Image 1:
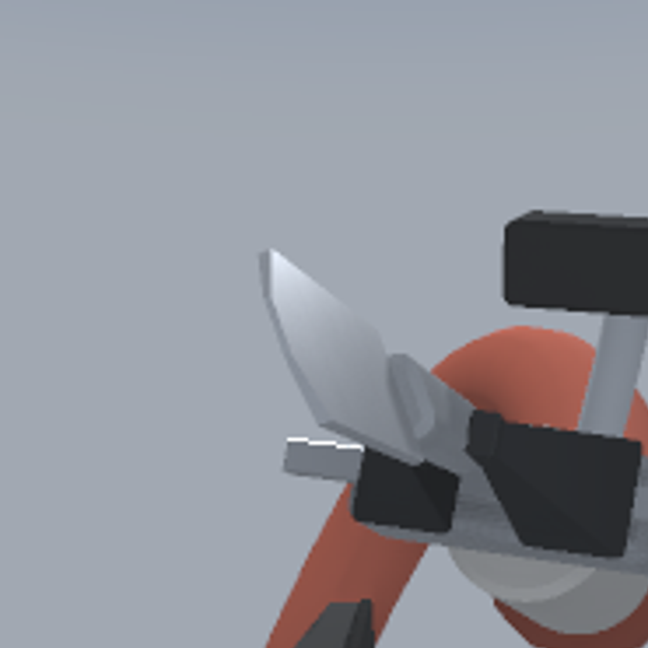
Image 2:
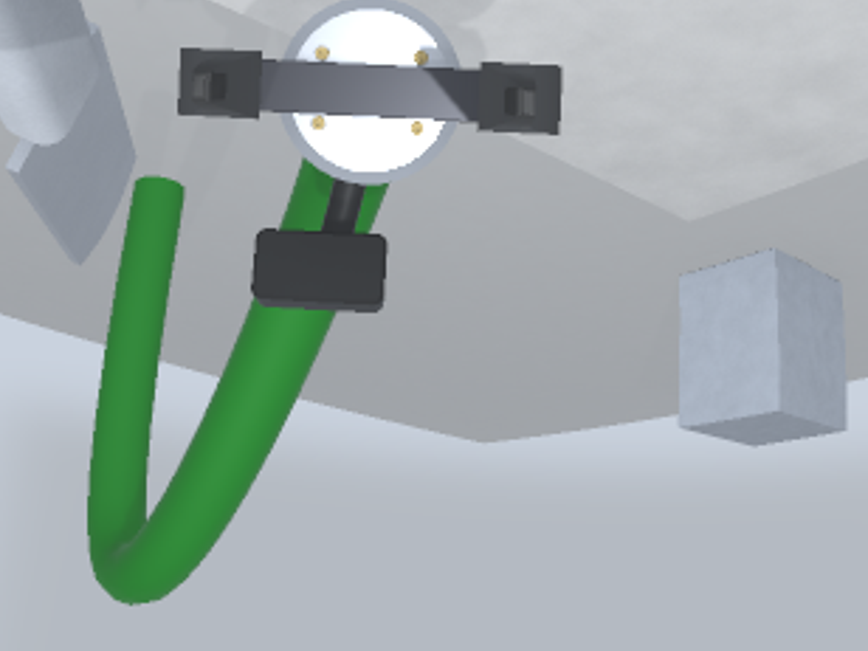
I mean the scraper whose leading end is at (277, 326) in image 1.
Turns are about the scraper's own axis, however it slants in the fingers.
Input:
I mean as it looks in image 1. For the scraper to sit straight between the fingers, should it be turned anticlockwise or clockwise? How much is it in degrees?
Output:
clockwise, 28 deg
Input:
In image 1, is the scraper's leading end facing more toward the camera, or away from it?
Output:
toward
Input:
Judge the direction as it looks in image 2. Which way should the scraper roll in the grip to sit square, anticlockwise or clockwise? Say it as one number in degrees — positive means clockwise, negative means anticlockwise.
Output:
-28
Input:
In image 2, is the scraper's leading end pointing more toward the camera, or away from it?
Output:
away
